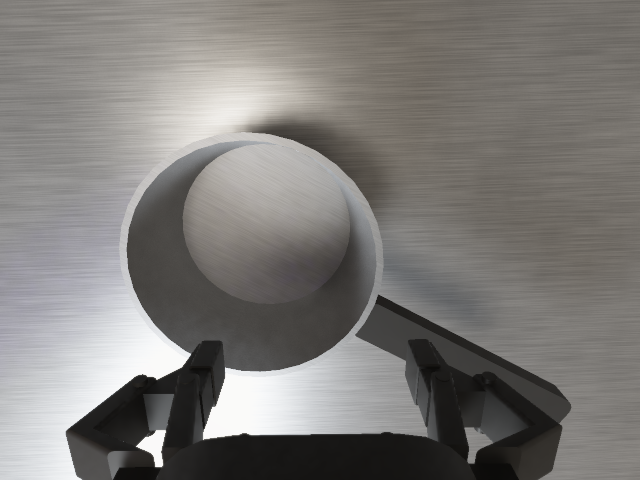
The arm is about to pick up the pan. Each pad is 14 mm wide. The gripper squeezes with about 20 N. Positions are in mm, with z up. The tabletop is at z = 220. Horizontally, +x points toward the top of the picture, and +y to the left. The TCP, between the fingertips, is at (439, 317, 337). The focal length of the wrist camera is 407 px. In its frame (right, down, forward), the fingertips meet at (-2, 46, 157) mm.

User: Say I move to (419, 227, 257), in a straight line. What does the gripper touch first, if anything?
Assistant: The pan

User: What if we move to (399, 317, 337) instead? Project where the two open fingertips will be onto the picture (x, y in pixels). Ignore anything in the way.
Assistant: (231, 441) and (399, 439)

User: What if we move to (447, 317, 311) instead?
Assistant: (235, 309) and (394, 308)

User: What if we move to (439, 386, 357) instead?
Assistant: (3, 396) and (212, 394)

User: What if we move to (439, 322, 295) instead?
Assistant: (231, 306) and (376, 305)

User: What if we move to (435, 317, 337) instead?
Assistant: (225, 368) and (404, 367)

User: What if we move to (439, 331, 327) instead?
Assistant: (194, 344) and (365, 342)

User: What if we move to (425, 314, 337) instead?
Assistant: (233, 390) and (409, 389)

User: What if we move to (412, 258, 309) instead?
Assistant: (365, 371) and (512, 370)
